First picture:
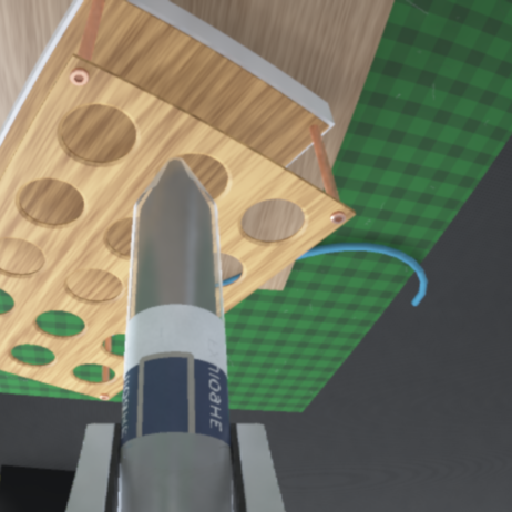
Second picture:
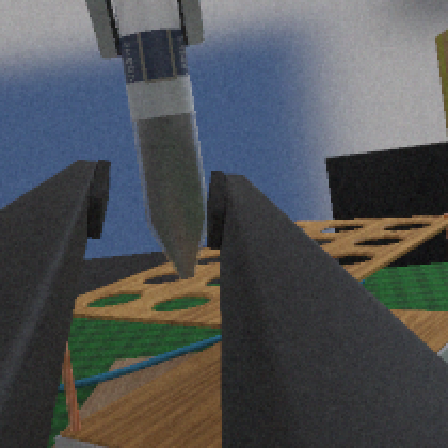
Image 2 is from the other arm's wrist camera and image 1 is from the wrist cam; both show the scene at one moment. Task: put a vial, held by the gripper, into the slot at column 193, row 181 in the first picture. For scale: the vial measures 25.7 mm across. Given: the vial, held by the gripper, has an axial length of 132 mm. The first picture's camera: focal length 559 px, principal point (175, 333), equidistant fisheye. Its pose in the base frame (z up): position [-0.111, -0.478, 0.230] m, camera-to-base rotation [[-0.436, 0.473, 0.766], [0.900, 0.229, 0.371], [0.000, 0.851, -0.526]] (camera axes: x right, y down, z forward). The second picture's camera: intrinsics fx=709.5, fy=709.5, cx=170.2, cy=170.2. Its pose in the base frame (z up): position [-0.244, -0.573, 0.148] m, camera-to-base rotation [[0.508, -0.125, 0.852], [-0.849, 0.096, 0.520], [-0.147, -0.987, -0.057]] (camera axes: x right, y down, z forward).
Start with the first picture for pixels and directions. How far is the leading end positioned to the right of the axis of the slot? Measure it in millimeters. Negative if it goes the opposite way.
-6.1
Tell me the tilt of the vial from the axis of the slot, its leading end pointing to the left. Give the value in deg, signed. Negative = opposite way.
0
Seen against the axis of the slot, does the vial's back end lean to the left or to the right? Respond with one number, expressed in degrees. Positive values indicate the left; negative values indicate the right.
0
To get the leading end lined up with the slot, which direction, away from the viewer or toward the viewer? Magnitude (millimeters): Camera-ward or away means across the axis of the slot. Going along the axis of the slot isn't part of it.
21.9 mm away
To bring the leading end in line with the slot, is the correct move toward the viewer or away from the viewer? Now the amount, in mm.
21.9 mm away
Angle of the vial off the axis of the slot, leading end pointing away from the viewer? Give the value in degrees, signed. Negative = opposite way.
0
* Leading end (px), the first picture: (175, 164)
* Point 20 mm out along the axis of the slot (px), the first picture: (194, 219)
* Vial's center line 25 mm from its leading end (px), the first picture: (175, 217)
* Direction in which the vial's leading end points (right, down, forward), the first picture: [0.00, -0.85, 0.53]
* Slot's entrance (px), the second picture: (180, 301)
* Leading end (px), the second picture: (187, 277)
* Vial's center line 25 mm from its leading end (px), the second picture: (178, 217)
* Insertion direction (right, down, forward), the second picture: [0.15, 0.99, 0.06]
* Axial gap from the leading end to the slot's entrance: 14.8 mm
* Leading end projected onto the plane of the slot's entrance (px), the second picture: (192, 312)
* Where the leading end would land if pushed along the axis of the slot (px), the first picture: (175, 137)
